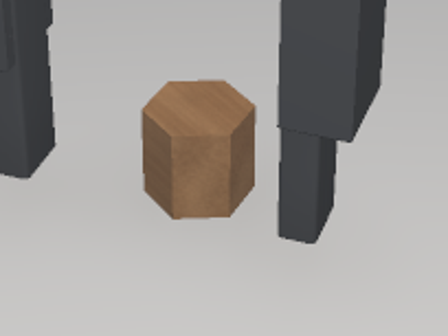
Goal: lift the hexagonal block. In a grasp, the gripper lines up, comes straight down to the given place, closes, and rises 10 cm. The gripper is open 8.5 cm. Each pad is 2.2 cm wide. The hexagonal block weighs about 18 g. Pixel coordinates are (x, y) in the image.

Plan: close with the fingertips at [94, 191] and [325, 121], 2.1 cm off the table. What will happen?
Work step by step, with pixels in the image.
Way in: clear.
The fingers overlap it by 1.2 cm from their tips.
Width at the pads: 3.2 cm
Once gripped, the pads press on it head-on.
Weight: about 18 g
Center of mass: [198, 148], 0.9 cm horizontally from the middle of where it's gripped
The pads can hold that.
Answer: It's held firmly, and lifts cleanly.
